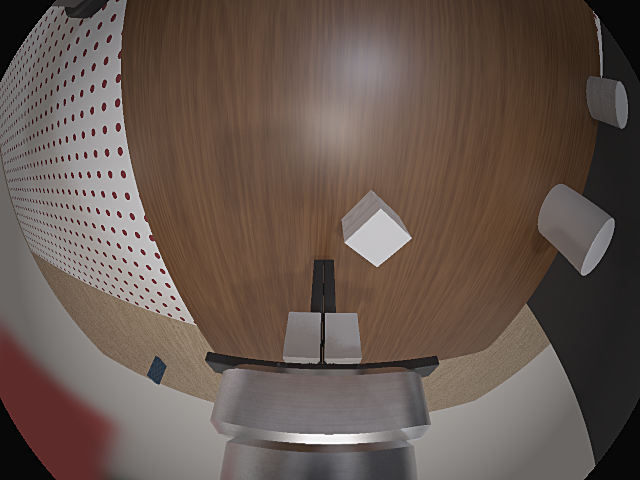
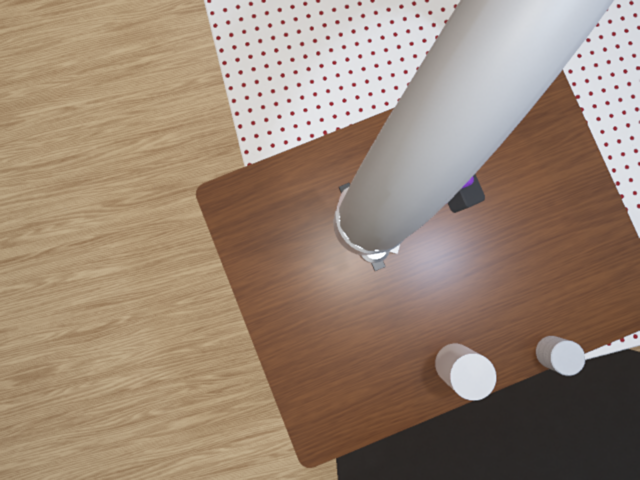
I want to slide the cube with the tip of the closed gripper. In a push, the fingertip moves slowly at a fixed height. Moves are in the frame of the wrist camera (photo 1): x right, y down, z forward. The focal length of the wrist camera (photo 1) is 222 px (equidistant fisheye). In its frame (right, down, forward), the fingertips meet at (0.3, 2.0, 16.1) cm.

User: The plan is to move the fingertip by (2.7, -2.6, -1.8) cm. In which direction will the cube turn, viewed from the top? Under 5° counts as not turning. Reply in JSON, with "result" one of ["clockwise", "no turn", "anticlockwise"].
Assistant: {"result": "no turn"}

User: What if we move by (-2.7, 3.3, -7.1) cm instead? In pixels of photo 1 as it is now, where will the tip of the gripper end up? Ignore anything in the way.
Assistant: (267, 355)

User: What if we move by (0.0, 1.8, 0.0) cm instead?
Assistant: (323, 292)
